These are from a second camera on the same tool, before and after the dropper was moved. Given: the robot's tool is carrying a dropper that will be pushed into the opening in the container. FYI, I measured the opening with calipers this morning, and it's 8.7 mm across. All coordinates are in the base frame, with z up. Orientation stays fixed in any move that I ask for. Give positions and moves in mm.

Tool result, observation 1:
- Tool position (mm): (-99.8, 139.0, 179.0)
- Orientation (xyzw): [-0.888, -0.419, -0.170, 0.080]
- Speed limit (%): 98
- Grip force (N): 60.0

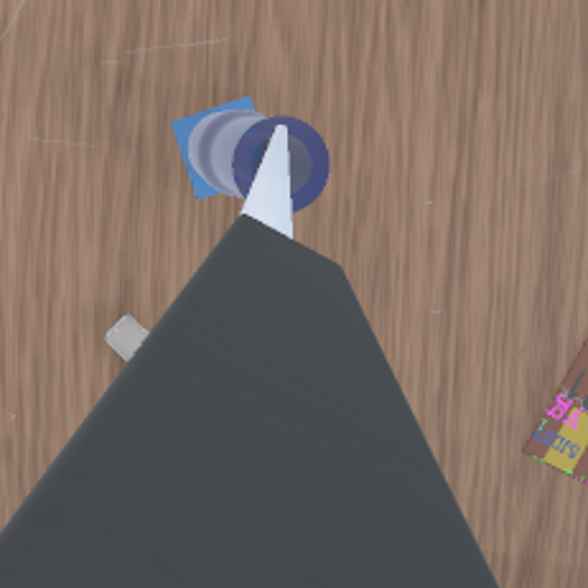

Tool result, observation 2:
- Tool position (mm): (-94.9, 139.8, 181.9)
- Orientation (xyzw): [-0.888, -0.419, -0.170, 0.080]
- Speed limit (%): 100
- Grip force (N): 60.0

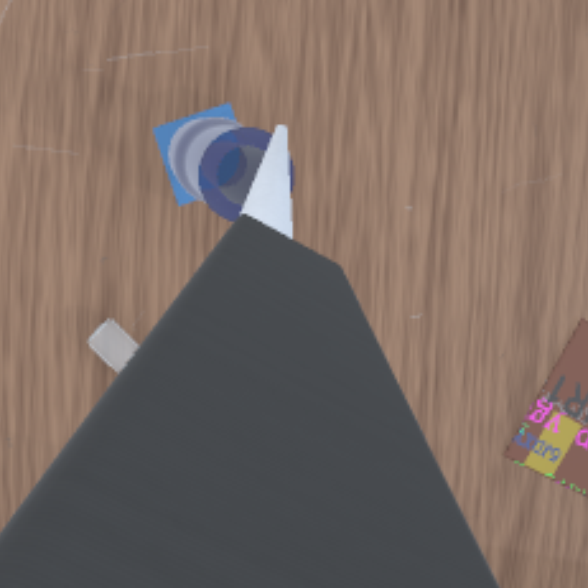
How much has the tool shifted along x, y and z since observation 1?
(4.9, 0.8, 2.9)
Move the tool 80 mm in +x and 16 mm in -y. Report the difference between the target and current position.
(80.0, -16.0, 0.0)
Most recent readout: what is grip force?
60.0 N
